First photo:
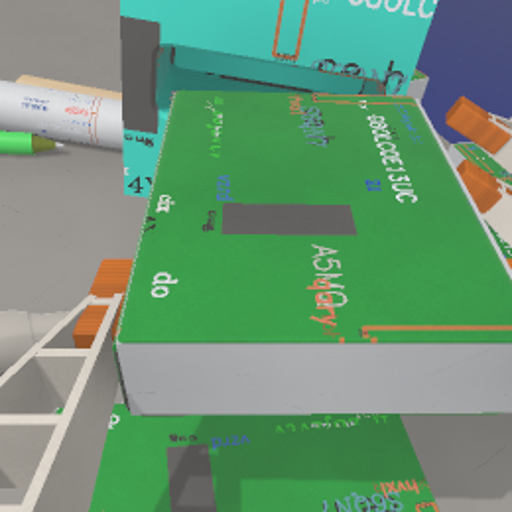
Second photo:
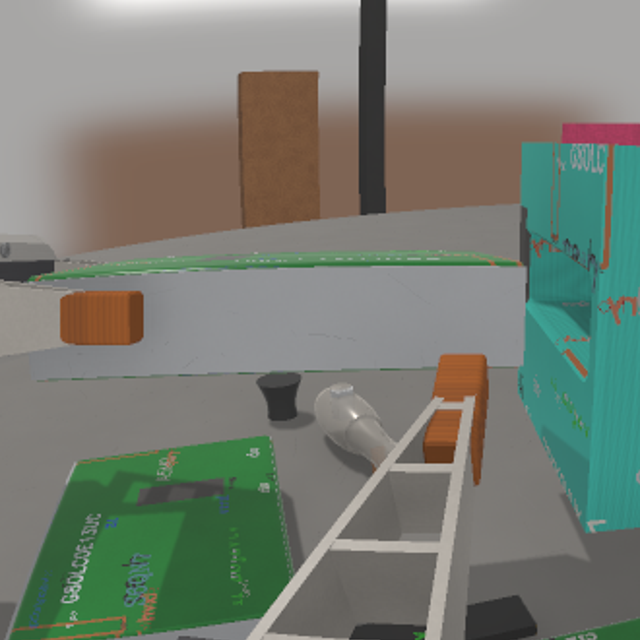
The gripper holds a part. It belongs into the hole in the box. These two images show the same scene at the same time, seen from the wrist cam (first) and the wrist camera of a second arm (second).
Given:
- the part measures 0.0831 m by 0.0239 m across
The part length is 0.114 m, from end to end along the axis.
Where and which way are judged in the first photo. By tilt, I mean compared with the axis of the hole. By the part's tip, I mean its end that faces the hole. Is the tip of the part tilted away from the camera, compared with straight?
Yes
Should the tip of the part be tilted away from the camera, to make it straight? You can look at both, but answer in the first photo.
No
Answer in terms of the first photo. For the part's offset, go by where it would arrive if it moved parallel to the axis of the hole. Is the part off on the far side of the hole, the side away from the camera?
Yes
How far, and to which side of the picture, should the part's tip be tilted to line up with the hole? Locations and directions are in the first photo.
3° to the right
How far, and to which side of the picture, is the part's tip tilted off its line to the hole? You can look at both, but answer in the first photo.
3° to the left
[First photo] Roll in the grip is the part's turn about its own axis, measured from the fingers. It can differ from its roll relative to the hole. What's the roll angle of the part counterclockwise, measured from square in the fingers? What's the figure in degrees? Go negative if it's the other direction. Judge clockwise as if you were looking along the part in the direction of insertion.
-2
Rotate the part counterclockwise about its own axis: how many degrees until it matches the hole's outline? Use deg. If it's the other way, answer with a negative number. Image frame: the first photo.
-7
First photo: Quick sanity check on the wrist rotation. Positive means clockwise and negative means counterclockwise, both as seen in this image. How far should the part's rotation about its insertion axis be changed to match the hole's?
7°
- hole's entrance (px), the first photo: (270, 99)
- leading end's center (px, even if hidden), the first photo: (294, 126)
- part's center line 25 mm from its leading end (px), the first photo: (299, 161)
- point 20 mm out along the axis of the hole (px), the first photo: (269, 125)
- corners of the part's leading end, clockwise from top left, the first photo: (172, 90), (417, 97), (404, 158), (177, 153)
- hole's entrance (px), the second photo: (550, 291)
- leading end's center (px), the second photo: (492, 298)
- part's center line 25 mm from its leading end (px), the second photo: (401, 298)
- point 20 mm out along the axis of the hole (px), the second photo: (482, 293)
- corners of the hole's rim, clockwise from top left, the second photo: (526, 230), (590, 277), (586, 380), (524, 301)
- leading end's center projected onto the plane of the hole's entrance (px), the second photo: (557, 296)
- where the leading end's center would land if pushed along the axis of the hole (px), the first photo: (293, 102)
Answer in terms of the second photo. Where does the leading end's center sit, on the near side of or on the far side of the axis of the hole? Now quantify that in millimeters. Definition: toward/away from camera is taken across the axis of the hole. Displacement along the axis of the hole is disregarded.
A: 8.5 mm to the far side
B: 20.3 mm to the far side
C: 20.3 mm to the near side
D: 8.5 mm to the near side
D
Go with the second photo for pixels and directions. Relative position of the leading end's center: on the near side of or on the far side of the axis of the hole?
near side
